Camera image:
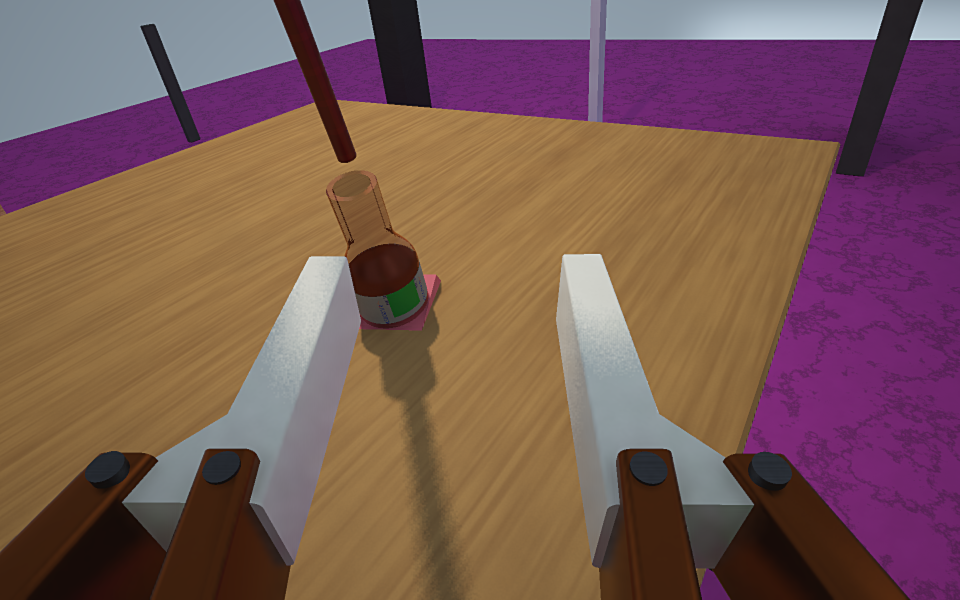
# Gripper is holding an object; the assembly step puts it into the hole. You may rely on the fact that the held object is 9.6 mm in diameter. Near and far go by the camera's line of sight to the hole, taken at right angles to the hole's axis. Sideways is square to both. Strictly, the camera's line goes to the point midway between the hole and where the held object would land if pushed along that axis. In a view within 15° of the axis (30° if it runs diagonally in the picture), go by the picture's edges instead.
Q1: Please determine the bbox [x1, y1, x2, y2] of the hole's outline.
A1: [332, 173, 370, 197]
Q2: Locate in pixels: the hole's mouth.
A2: (351, 185)
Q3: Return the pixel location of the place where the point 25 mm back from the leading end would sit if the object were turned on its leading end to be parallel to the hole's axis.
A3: (330, 109)
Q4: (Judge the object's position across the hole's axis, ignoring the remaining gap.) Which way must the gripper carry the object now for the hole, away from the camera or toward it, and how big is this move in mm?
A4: Toward the camera, 21.6 mm.
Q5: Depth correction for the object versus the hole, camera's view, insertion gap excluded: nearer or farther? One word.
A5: nearer
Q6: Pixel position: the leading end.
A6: (347, 156)
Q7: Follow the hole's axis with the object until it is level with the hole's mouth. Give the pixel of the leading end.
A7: (348, 161)
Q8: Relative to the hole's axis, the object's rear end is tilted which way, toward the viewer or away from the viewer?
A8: Toward
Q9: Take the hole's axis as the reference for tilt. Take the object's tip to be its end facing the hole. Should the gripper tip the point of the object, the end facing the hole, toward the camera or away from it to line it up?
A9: Toward the camera
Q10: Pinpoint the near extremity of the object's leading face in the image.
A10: (349, 162)
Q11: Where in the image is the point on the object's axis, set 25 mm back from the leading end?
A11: (329, 111)
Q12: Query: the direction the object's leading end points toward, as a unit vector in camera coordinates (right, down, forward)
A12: [0.12, 0.61, 0.78]
